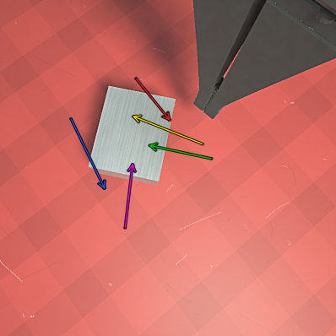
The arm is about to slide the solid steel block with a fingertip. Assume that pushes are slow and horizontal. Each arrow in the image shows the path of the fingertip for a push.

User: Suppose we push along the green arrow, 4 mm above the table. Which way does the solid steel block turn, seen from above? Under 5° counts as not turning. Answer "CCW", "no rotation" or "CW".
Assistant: no rotation
